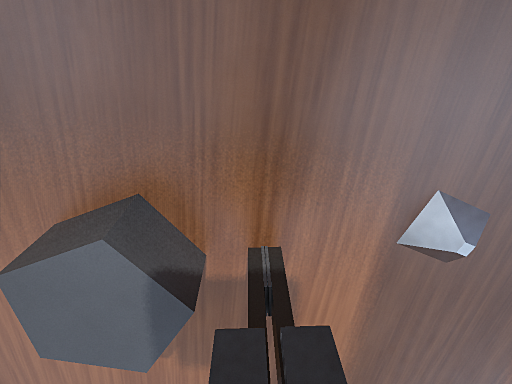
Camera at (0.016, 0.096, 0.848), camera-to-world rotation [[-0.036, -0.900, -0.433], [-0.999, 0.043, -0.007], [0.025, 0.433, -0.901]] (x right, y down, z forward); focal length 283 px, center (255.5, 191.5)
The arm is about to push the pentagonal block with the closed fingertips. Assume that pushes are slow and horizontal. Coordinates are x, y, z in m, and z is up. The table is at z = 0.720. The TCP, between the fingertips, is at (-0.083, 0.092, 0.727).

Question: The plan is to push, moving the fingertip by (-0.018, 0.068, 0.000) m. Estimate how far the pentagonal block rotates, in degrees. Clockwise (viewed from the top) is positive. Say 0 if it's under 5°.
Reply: 22
